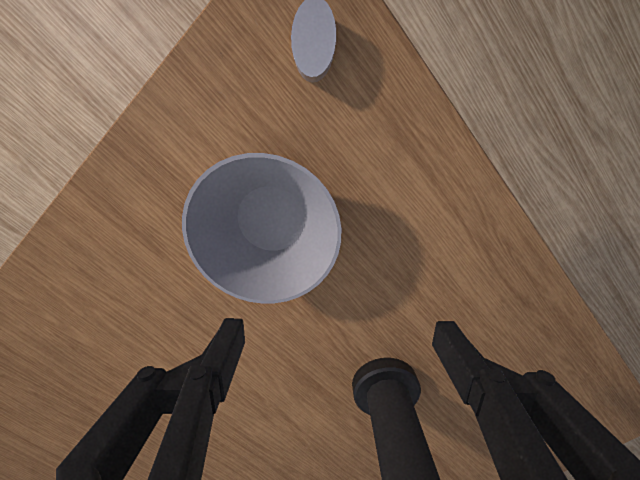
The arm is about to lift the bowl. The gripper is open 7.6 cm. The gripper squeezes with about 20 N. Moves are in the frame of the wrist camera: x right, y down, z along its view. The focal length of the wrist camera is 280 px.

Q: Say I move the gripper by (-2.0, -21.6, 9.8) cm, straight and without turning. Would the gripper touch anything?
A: No
